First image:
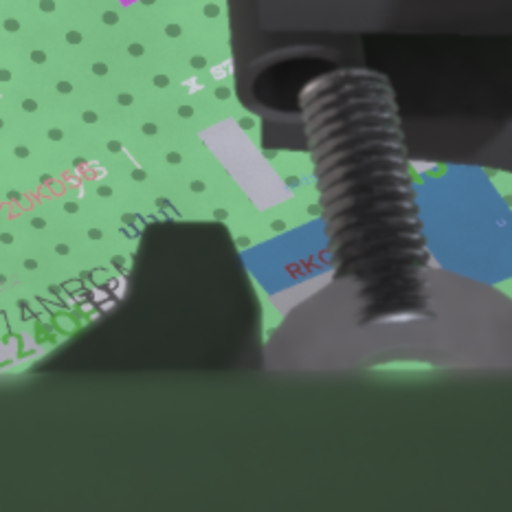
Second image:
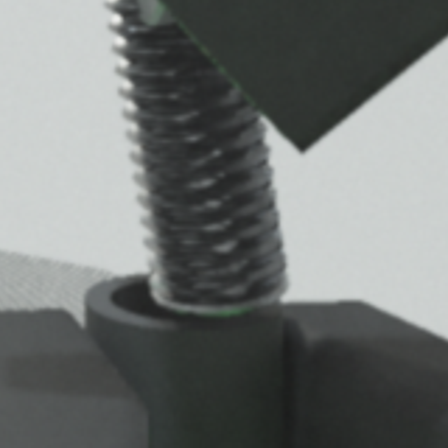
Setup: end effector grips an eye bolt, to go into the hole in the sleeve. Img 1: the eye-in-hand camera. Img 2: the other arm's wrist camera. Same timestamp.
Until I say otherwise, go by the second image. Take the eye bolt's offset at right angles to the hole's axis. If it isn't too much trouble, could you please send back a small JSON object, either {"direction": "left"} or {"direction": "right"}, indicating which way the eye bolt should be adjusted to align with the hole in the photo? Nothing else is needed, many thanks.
{"direction": "left"}
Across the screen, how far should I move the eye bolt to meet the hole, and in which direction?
2.2 mm to the left
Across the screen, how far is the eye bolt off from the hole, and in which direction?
2.2 mm to the right
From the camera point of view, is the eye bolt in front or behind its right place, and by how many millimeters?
In front, 3.1 mm
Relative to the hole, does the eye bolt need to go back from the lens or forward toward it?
Back from the lens, 3.1 mm.
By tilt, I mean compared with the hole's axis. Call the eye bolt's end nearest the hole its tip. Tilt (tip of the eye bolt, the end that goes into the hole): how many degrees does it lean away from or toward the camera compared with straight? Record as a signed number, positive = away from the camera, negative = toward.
6°
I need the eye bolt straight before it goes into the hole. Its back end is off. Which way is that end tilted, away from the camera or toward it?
Toward the camera.
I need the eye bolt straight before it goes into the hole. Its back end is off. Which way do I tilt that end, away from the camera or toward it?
Away from the camera.
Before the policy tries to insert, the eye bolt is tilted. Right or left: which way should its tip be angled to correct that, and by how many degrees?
Left, 8 degrees
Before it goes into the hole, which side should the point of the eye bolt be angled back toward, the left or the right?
It should be angled back toward the left.
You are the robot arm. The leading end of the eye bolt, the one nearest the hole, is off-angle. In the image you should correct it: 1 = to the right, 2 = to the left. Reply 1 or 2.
2
